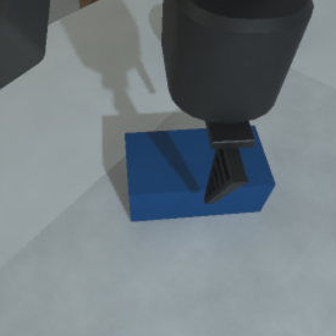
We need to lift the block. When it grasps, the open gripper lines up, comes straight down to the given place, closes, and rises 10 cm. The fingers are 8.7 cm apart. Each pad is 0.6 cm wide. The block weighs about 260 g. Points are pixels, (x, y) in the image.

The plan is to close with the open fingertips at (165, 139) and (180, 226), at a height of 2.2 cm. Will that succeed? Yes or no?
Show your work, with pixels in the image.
Way in: clear.
The fingers overlap it by 2.1 cm from their tips.
Width at the pads: 6.0 cm
Once gripped, the pads press on it head-on.
Weight: about 260 g
Center of mass: (193, 173), 1.9 cm horizontally from the middle of where it's gripped
The pads can hold that.
Answer: Yes
